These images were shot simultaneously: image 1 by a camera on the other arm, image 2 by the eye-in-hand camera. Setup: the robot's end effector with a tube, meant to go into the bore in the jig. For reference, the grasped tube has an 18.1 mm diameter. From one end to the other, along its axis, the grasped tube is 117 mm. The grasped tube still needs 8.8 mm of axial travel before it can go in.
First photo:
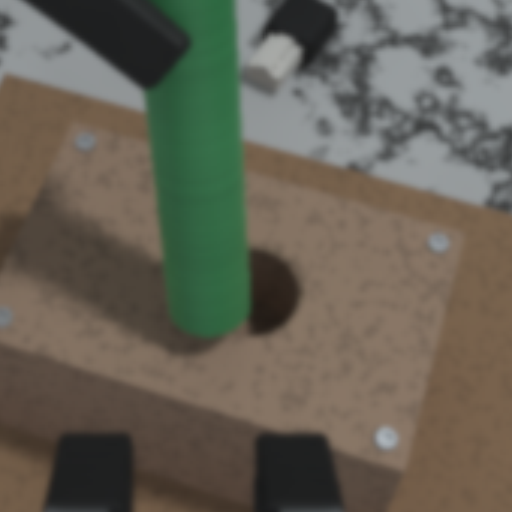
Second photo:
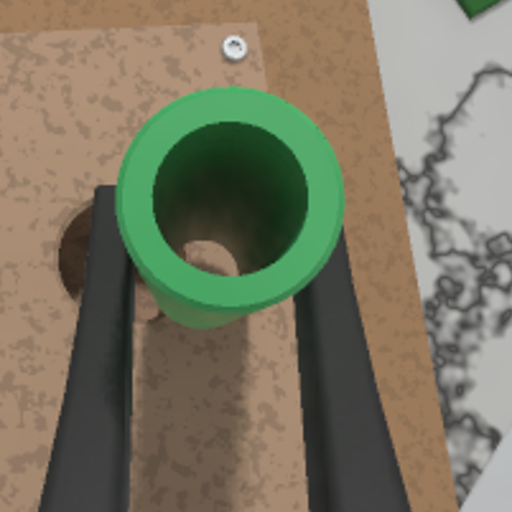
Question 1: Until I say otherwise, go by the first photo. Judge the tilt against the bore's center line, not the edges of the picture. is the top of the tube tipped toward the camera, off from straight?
no
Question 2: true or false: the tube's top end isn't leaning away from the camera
false
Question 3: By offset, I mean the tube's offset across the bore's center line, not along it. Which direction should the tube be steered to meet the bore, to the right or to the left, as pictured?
It should be steered to the right.
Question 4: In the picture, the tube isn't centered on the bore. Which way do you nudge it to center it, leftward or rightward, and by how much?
Rightward, 8.7 mm
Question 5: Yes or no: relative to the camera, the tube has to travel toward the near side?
No
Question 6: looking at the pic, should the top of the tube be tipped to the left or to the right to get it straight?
right
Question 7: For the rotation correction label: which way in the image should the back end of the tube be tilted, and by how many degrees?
Right, 5°
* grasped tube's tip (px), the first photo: (209, 305)
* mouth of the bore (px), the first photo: (249, 289)
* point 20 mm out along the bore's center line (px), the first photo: (254, 244)
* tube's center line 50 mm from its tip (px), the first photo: (195, 130)
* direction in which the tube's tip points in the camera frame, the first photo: [0.06, 0.73, 0.68]
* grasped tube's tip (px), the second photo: (202, 276)
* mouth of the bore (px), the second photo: (123, 259)
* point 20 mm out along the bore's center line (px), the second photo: (142, 230)
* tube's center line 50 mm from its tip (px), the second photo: (209, 256)
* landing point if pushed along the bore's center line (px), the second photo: (191, 287)
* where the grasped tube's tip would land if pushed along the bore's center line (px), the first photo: (208, 323)
